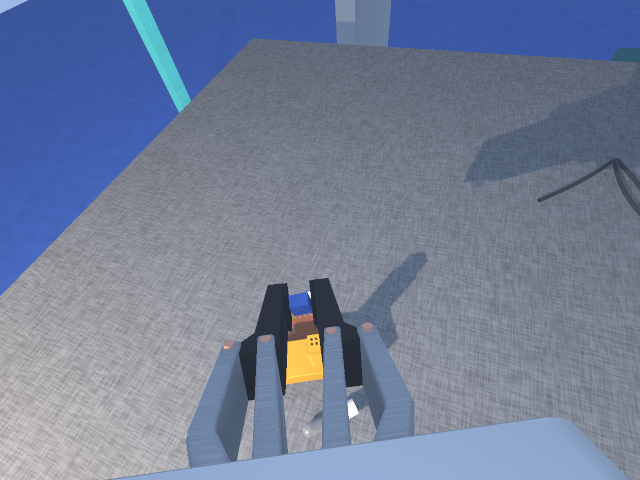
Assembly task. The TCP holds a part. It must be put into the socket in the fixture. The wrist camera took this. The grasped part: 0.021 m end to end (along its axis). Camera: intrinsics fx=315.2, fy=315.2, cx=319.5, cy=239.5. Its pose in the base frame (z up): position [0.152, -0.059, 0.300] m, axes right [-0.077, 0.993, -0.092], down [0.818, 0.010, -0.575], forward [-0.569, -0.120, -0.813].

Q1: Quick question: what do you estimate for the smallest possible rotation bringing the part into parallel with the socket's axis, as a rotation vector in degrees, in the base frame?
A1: [-5, -1, 0]
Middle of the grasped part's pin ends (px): [306, 313]
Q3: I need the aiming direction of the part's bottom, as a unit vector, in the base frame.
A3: [-0.01, 0.09, -1.00]
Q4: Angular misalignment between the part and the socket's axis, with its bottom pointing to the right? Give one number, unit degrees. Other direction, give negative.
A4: +5
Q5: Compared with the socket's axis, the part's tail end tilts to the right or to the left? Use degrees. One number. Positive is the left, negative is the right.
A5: +5
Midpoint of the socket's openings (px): [316, 340]
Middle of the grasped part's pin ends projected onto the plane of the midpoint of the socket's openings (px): [313, 335]
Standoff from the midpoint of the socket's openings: 43.0 mm
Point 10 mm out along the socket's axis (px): [315, 336]
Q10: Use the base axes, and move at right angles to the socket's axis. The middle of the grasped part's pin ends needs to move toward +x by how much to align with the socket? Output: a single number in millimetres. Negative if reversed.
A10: +3.6
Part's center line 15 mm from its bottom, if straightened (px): [302, 303]
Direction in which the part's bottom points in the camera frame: [0.18, 0.56, 0.81]
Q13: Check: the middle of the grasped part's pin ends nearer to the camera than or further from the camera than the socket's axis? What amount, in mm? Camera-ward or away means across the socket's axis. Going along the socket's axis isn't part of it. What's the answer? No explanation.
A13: Further, 4.3 mm
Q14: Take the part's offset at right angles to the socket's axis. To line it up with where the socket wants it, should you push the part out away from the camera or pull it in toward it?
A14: Pull in
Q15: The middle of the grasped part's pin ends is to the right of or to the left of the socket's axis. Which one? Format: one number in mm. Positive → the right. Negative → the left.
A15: -0.9
